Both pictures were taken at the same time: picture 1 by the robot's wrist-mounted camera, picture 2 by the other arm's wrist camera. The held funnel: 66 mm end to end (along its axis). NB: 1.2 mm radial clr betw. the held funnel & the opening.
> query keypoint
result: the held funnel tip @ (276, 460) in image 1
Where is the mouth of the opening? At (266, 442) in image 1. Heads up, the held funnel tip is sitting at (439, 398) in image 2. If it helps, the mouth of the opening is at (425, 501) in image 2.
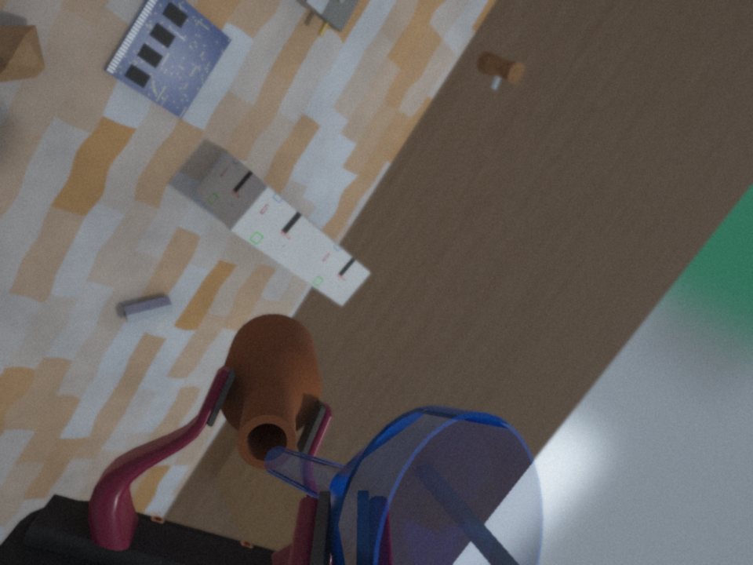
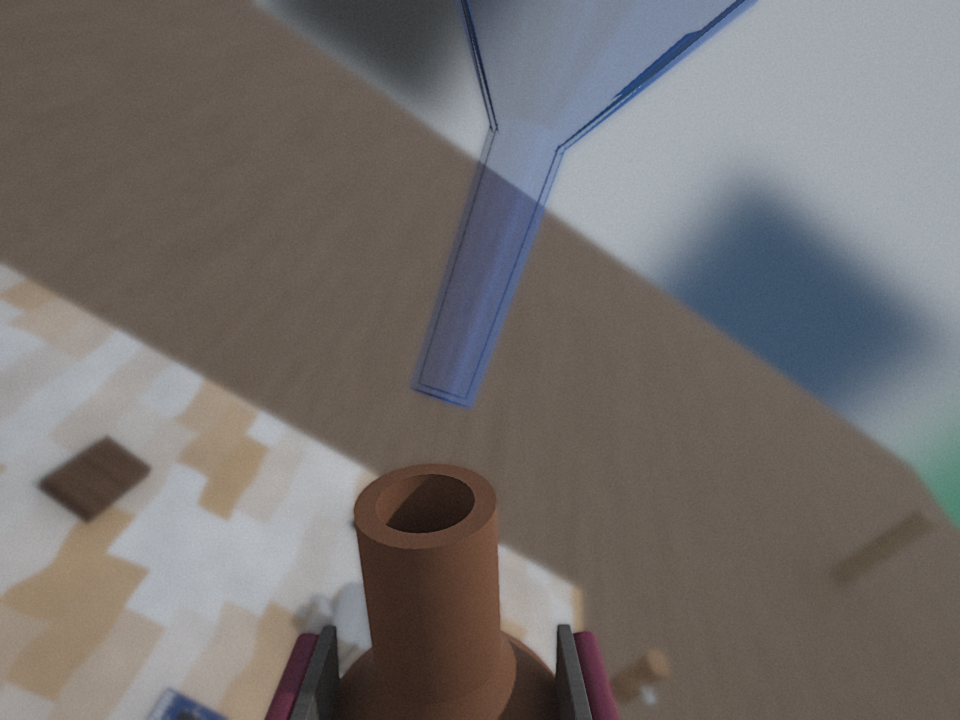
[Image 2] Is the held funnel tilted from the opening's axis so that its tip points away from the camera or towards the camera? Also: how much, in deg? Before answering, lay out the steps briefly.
If it were straight, the held funnel would be seen about 64° from end-on
It's seen about 87° from end-on
Its back end leans 87 - 64 = 23° away from the camera, so its tip points towards the camera
So: 23° towards
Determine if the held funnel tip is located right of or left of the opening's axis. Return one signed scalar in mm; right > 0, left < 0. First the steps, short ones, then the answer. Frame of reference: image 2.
Tip at (439, 398), opening at (425, 501)
Gap along the axis ≈ 12.2 mm
Pushed straight in, it lands at (446, 490)
Its miss has a component of 21.7 px right
Scale that way ≈ 8.59 px/mm
Offset = 21.7 / 8.59 = 2.5 mm
So: 2.5
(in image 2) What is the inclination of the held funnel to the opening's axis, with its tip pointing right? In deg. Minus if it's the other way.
-23
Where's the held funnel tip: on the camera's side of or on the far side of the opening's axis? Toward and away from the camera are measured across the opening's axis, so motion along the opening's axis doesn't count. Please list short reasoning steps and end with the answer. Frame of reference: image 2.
Image 2: tip at (439, 398), opening at (425, 501)
Image 1: tip at (276, 460), opening at (266, 442)
Let g be the gap along the axis, d the offset away from image 2's camera, and s the offset to the right in image 2
s ≈ 2.5 mm
In image 2 it looks 11.0 mm out along the axis: 0.82 g + 0.57 d - 0.01 s = 11.0
In image 1 it looks 4.5 mm out along the axis: 0.45 g - 0.86 d + 0.23 s = 4.5
Solving: g = 12.2 mm, d = 1.8 mm
So: Far side
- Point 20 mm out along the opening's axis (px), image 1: (264, 480)
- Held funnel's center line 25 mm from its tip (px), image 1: (330, 483)
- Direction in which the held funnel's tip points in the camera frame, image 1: [-0.63, 0.07, 0.77]
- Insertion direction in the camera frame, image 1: [-0.17, -0.17, 0.97]
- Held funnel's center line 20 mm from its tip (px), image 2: (497, 228)
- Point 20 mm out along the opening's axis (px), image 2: (411, 340)
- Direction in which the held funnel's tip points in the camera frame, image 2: [-0.32, 0.95, -0.03]
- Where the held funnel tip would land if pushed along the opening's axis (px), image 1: (277, 438)
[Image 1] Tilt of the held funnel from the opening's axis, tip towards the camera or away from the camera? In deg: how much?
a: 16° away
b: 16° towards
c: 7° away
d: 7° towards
a
